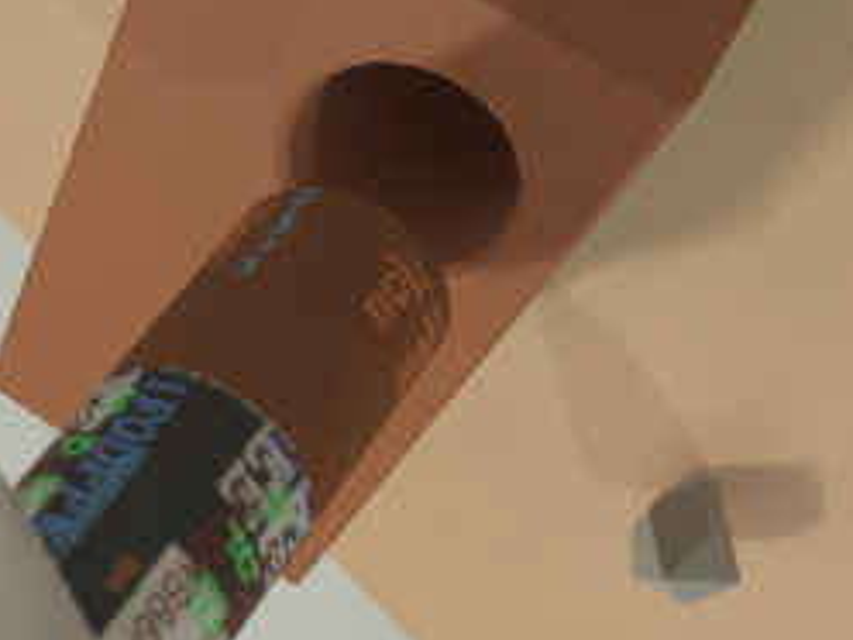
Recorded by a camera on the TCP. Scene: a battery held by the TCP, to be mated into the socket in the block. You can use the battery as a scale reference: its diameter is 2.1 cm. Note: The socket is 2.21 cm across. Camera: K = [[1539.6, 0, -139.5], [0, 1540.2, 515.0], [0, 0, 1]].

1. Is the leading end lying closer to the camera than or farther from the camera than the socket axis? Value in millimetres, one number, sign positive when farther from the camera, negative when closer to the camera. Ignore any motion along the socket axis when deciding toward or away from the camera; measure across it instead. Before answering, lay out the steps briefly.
Leading end at (338, 283), socket at (394, 174)
Gap along the axis ≈ 12.4 mm
Pushed straight in, it lands at (393, 207)
Its miss has a component of 27.3 px farther from the camera
Scale that way ≈ 8.69 px/mm
Offset = 27.3 / 8.69 = 3.1 mm
Answer: 3.1
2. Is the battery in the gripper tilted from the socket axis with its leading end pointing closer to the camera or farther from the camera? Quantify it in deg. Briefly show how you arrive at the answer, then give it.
If it were straight, the battery would be seen about 44° from end-on
It's seen about 45° from end-on
Its back end leans 45 - 44 = 1° farther from the camera, so its leading end points closer to the camera
Answer: 1 degree closer
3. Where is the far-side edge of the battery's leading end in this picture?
(291, 347)
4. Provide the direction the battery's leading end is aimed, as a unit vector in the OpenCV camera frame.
[0.60, -0.65, 0.46]
